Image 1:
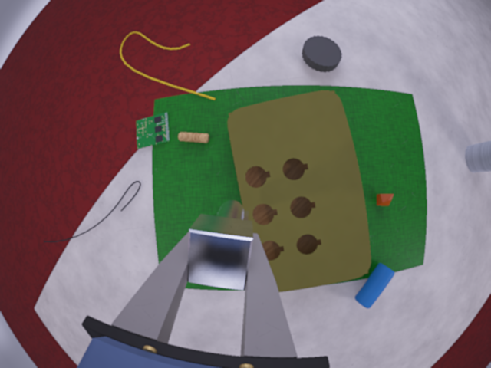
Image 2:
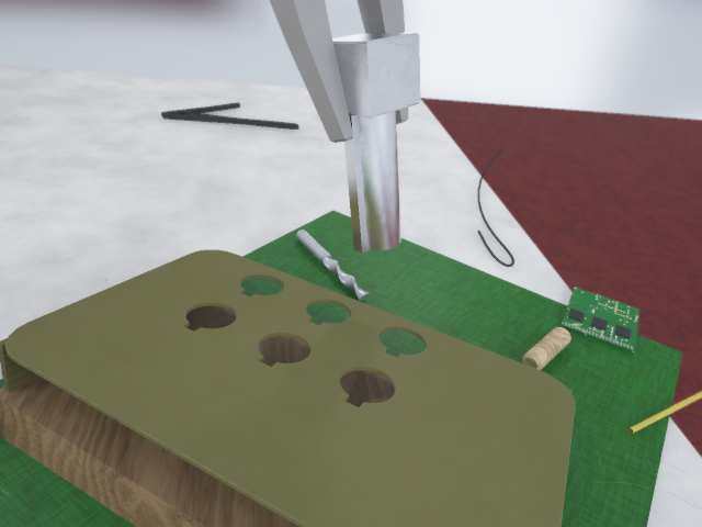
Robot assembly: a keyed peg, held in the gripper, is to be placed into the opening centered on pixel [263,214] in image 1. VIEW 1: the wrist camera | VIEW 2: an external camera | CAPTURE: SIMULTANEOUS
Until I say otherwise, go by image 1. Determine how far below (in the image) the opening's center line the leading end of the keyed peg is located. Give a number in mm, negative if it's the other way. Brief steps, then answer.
Leading end at [231, 211], opening at [263, 214]
Gap along the axis ≈ 36.0 mm
Pushed straight in, it lands at [240, 208]
Its miss has a component of 6.0 px toward the top of the picture
Scale that way ≈ 0.91 px/mm
Offset = 6.0 / 0.91 = 6.6 mm
So: -6.6
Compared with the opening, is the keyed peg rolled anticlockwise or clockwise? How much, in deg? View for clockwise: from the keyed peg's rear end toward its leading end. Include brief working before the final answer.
Across its leading end, its midline runs from [217, 210] to [246, 213]
Matched to the opening, that would run from [218, 214] to [245, 209]
So it's rolled about 19° clockwise
So: clockwise, 19°
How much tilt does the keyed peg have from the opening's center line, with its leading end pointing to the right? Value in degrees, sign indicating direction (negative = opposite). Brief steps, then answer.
Leading end at [231, 211]
50 mm back along its center line: [226, 231]
If it were straight, that would be at [213, 220]
The difference has a component of 12.3 px to the right
At about 1.33 px/mm, that's 12.3 / 1.33 = 9.2 mm
Its rear end leans asin(9.2 / 50) = 11° that way, so its leading end points to the left
So: -11
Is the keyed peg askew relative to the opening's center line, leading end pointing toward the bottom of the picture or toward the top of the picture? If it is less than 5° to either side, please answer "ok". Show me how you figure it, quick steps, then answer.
Leading end at [231, 211]
50 mm back along its center line: [226, 231]
If it were straight, that would be at [213, 220]
The difference has a component of 10.6 px toward the bottom of the picture
At about 1.37 px/mm, that's 10.6 / 1.37 = 7.7 mm
Its rear end leans asin(7.7 / 50) = 9° that way, so its leading end points toward the top of the picture
So: up
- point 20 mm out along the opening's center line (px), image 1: [260, 217]
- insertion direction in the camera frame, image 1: [0.20, 0.01, 0.98]
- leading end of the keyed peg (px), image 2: [378, 240]
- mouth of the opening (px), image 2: [328, 310]
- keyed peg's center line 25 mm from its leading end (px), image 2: [375, 195]
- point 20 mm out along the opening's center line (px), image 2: [334, 276]
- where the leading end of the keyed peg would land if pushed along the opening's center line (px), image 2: [366, 301]
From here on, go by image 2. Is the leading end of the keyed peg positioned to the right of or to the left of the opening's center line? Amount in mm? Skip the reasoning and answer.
right, 19.0 mm
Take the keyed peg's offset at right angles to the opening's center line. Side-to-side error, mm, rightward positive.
19.0 mm
